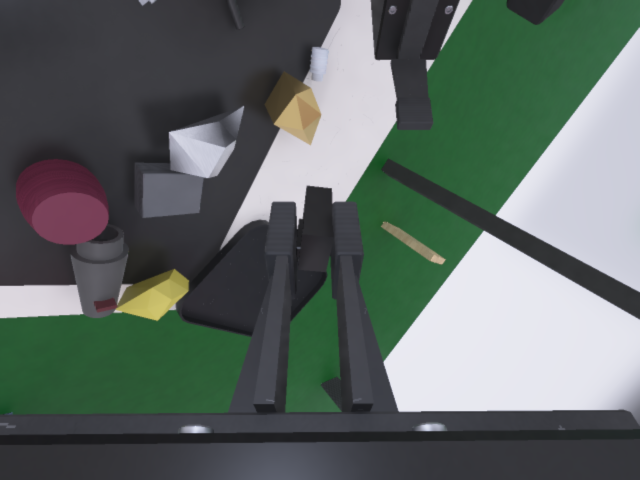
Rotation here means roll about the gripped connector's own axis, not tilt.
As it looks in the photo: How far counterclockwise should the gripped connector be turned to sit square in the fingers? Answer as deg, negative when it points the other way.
6
